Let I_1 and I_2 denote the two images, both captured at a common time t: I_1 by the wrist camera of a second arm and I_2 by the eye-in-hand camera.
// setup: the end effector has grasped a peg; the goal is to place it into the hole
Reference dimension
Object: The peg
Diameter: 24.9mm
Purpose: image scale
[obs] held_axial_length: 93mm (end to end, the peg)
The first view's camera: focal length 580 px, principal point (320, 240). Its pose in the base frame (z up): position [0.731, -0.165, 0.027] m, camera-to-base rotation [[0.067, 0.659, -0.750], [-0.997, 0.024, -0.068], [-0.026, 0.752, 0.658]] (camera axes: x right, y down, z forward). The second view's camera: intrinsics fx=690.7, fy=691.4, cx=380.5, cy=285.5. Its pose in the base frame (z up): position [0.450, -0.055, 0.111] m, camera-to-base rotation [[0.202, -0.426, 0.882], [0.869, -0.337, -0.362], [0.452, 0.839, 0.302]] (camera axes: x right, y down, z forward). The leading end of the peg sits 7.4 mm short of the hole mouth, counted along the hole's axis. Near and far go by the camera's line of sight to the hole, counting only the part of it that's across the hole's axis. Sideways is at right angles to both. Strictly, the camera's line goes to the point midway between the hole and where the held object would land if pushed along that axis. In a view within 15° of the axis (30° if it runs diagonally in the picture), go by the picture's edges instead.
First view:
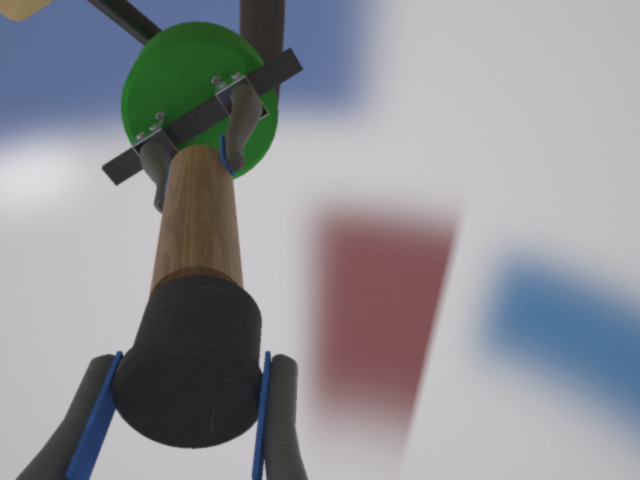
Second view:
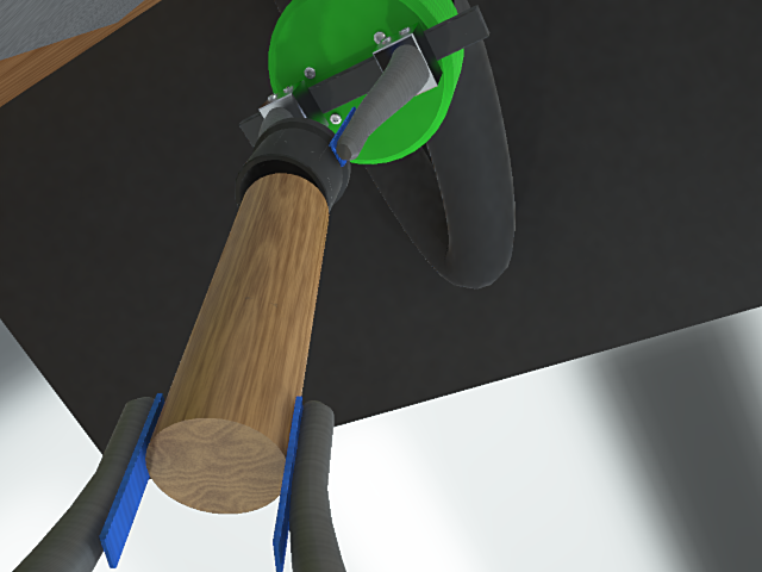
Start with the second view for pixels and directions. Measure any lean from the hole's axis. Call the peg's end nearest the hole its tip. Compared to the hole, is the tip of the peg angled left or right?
Left.

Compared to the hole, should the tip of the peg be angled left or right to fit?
Right.

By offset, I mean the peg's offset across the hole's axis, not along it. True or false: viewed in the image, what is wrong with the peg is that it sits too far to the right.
True

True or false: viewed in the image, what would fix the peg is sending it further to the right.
False

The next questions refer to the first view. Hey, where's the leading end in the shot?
(197, 307)

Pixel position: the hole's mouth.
(204, 320)

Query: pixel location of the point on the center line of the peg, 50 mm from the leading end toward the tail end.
(199, 222)

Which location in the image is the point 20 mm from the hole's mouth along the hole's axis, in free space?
(213, 272)

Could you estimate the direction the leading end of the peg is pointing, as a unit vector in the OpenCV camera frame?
[0.17, 0.47, -0.87]

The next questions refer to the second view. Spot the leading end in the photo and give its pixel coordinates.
(285, 213)

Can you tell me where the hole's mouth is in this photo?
(280, 199)

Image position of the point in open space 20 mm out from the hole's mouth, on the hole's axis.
(260, 233)

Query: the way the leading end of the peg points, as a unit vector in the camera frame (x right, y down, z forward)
[0.01, -0.57, 0.82]

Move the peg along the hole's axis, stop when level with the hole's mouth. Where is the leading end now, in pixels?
(292, 201)

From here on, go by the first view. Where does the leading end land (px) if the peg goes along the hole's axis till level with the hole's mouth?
(193, 326)
